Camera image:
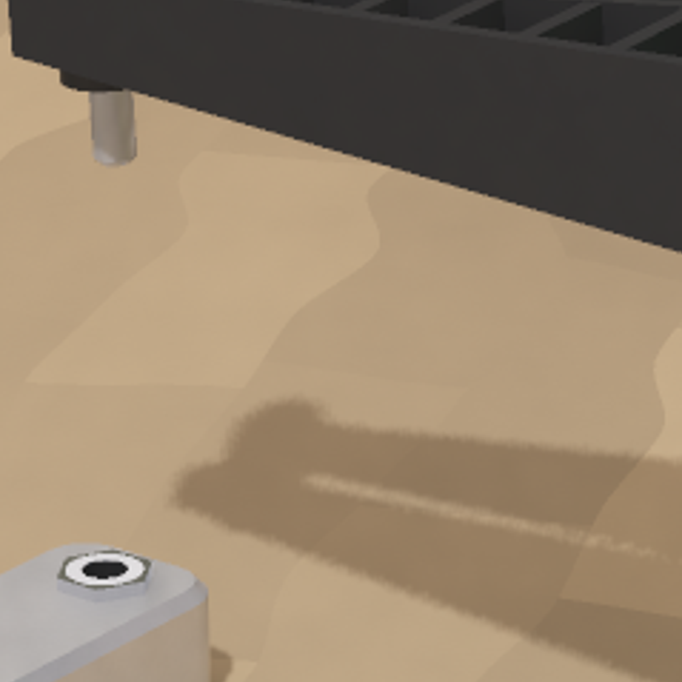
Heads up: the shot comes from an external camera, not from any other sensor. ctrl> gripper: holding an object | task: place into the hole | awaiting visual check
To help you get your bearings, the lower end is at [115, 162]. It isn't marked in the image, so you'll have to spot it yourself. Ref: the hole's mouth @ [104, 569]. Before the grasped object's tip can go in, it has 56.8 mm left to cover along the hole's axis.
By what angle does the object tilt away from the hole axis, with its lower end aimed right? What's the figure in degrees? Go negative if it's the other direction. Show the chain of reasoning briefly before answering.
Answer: Lower end at [115, 162]
10 mm back along its center line: [110, 85]
If it were straight, that would be at [114, 86]
The difference has a component of 4.2 px left
At about 8.08 px/mm, that's 4.2 / 8.08 = 0.5 mm
Its tail end leans asin(0.5 / 10) = 3° that way, so its lower end points right
Final answer: 3

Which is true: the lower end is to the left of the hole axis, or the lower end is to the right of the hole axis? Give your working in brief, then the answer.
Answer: Lower end at [115, 162], hole at [104, 569]
Gap along the axis ≈ 56.8 mm
Pushed straight in, it lands at [124, 575]
Its miss has a component of 19.8 px right
Scale that way ≈ 7.79 px/mm
Offset = 19.8 / 7.79 = 2.5 mm
Final answer: Right

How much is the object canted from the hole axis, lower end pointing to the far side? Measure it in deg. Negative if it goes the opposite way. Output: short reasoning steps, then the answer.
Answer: Lower end at [115, 162]
10 mm back along its center line: [110, 85]
If it were straight, that would be at [114, 86]
The difference has a component of 0.9 px to the far side
At about 2.51 px/mm, that's 0.9 / 2.51 = 0.4 mm
Its tail end leans asin(0.4 / 10) = 2° that way, so its lower end points to the near side
Final answer: -2

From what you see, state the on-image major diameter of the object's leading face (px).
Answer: 31 px

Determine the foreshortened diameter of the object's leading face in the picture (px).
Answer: 9 px

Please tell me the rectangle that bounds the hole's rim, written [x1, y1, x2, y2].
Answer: [81, 560, 128, 579]

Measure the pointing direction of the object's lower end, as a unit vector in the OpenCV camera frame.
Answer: [0.02, 0.95, 0.32]
